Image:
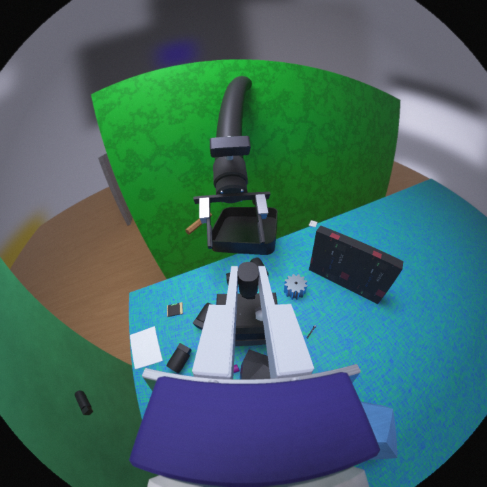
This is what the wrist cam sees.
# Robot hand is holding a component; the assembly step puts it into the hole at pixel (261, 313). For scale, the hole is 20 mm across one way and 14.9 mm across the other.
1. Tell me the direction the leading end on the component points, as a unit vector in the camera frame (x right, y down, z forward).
[0.03, 0.64, 0.77]
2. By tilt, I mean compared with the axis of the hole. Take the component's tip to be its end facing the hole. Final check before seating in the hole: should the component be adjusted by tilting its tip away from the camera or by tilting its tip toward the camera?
It should be adjusted by tilting its tip 10° toward the camera.
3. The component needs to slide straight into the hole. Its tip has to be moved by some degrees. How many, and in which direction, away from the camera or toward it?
10 degrees, toward the camera.
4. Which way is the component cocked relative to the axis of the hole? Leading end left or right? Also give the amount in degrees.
0 deg
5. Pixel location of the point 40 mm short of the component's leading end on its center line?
(248, 273)
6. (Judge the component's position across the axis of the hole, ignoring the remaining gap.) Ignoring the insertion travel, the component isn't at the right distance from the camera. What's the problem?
It's too far from the camera.
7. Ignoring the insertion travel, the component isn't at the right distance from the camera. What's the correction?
Bring it closer to the camera.
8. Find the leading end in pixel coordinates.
(248, 291)
